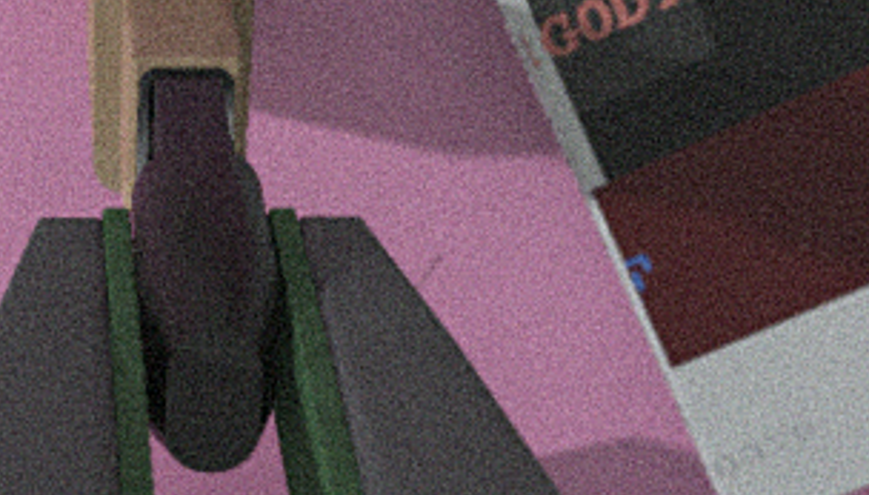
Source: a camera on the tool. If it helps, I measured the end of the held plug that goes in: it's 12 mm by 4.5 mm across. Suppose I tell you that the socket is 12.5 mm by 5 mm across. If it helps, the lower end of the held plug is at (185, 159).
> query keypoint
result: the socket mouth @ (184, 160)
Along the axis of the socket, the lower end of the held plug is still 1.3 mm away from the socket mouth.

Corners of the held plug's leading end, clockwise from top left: (154, 77), (222, 77), (216, 238), (150, 238)
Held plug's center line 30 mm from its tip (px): (212, 394)
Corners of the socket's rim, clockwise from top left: (149, 77), (224, 77), (216, 239), (145, 240)
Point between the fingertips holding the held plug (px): (196, 276)
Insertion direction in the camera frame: [-0.03, -0.51, 0.86]
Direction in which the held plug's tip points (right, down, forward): [-0.01, -0.47, 0.88]
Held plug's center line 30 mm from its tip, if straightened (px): (222, 412)
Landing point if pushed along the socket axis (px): (184, 150)
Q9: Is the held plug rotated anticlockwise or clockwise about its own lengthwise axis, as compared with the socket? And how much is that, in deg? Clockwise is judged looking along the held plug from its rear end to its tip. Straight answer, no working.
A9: 0°
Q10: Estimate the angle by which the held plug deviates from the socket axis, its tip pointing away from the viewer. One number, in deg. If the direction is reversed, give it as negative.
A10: 2
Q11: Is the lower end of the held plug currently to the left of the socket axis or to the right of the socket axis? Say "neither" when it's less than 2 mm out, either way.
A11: neither
